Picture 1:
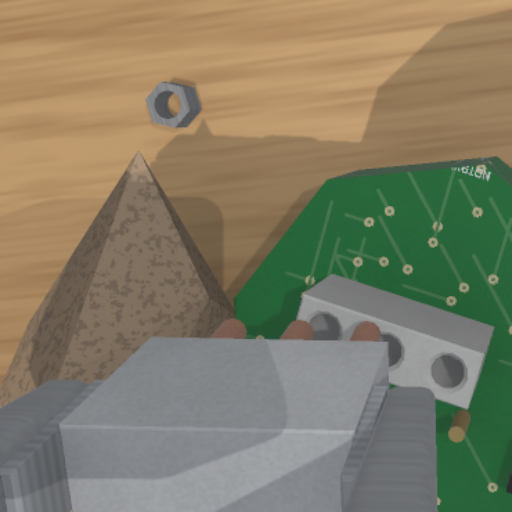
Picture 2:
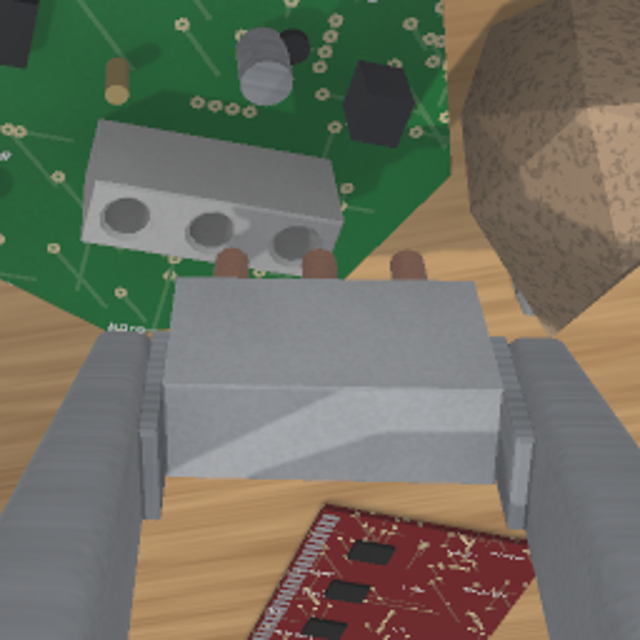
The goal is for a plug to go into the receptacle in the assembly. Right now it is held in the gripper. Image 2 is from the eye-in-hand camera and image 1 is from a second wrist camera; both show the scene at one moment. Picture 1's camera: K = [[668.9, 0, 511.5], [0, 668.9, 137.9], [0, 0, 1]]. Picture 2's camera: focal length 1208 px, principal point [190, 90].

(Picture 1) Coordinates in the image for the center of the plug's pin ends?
[300, 331]
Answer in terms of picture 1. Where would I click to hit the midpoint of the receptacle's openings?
[384, 352]
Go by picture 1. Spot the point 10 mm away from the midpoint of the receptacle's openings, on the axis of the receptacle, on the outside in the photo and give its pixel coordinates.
[366, 374]
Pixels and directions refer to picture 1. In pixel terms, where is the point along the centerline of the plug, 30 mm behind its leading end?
[229, 443]
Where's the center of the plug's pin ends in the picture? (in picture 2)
[319, 263]
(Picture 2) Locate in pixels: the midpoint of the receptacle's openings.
[212, 233]
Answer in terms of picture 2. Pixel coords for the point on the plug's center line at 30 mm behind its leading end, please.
[328, 402]
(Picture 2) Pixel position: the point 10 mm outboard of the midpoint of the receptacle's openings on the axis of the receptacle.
[216, 282]
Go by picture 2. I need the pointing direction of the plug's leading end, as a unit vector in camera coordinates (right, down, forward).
[0.06, -0.40, 0.91]
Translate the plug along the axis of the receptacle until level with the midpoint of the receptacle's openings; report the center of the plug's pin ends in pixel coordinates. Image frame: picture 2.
[316, 250]
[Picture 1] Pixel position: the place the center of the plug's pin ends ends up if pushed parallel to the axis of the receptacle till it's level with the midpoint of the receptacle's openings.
[306, 326]
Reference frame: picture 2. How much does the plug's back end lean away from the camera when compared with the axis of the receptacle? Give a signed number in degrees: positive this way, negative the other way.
-10
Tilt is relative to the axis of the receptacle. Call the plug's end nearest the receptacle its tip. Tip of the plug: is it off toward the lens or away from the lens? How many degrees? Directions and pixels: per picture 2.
Away from the lens, 10°
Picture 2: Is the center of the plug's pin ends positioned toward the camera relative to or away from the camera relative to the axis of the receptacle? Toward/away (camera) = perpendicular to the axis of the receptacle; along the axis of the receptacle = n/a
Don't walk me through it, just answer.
away
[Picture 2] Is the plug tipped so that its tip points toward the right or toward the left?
Its tip points toward the right.
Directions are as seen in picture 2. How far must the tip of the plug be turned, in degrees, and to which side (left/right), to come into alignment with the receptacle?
4 degrees, left
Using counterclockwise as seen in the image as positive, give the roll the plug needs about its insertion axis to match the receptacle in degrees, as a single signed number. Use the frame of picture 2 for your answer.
-15
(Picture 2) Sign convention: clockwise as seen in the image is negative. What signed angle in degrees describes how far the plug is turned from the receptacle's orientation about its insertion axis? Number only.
15
